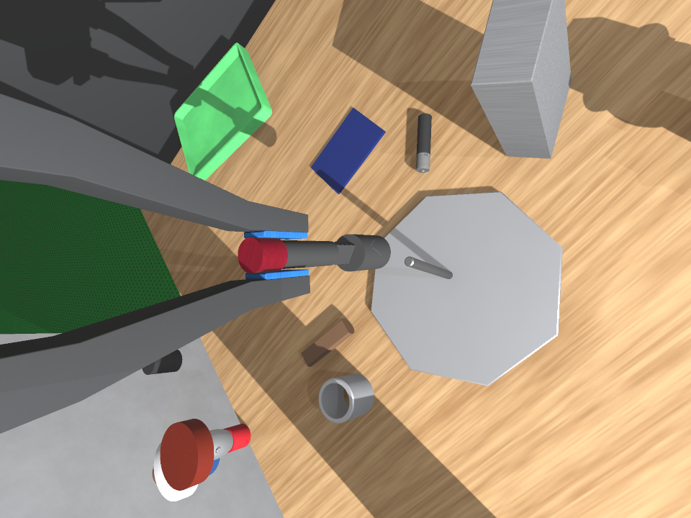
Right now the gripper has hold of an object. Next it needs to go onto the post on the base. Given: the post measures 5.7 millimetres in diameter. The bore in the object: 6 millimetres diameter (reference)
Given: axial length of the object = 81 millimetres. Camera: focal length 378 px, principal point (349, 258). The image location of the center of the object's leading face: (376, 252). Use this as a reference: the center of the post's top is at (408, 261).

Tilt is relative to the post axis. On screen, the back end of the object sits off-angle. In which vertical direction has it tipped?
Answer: Down
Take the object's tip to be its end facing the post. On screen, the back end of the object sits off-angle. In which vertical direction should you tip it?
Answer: Up
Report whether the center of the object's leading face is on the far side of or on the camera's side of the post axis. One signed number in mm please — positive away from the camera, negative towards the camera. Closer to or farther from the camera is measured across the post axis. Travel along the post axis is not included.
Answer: 4.4
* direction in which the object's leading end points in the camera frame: [0.54, -0.03, 0.84]
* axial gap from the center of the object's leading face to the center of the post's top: 29.3 mm
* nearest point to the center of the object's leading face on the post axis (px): (384, 252)
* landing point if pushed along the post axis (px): (401, 260)
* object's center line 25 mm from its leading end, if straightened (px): (348, 242)
